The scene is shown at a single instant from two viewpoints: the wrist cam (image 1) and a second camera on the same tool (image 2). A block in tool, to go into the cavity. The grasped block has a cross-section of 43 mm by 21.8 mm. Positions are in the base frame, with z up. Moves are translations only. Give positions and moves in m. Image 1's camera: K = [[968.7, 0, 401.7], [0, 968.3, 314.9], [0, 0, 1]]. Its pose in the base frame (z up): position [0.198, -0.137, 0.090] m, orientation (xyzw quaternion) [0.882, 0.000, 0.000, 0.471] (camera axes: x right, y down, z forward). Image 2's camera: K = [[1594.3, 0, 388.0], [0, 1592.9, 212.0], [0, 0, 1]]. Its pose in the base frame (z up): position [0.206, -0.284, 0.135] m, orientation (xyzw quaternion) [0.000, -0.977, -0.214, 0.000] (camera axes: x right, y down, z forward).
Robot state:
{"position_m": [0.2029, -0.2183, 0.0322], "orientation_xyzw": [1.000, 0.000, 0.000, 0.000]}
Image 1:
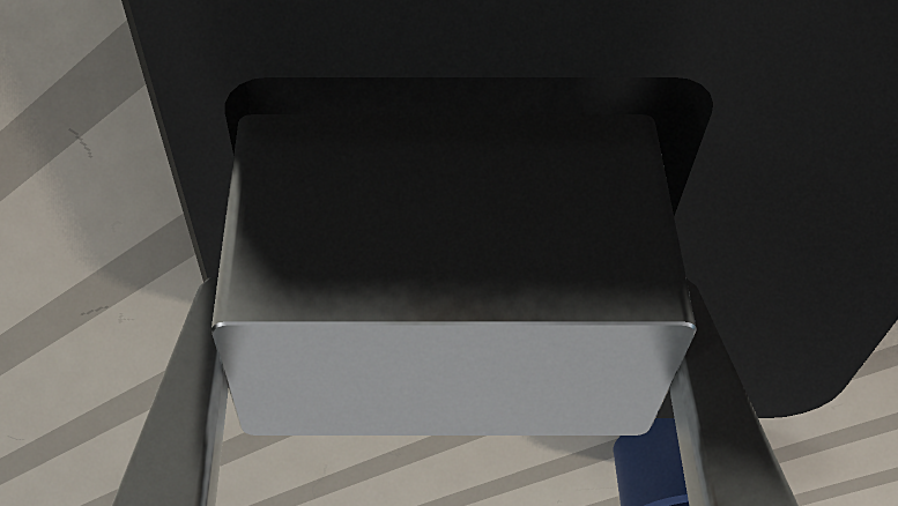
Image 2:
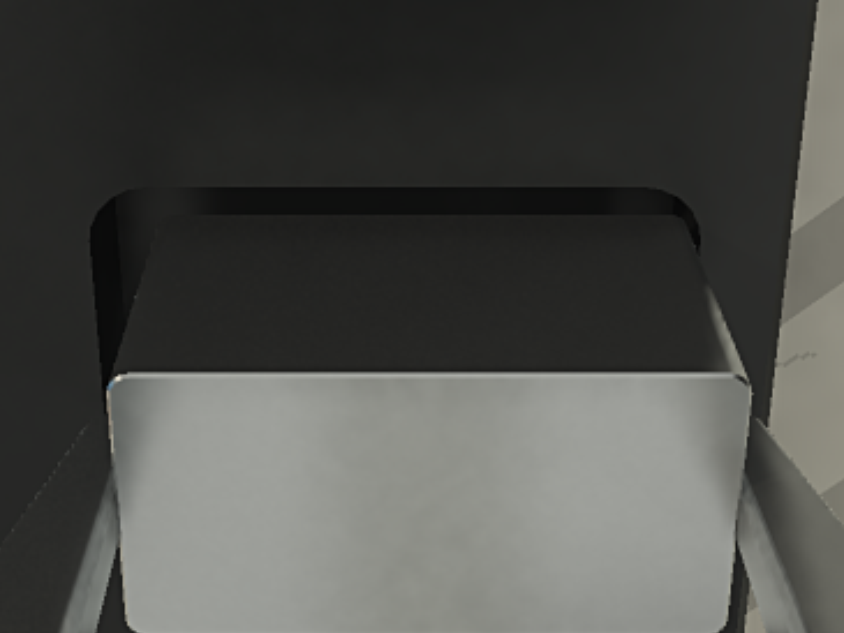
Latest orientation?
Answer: [1.000, 0.000, 0.000, 0.000]

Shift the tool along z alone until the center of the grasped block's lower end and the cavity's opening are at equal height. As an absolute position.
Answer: [0.2029, -0.2183, 0.0320]
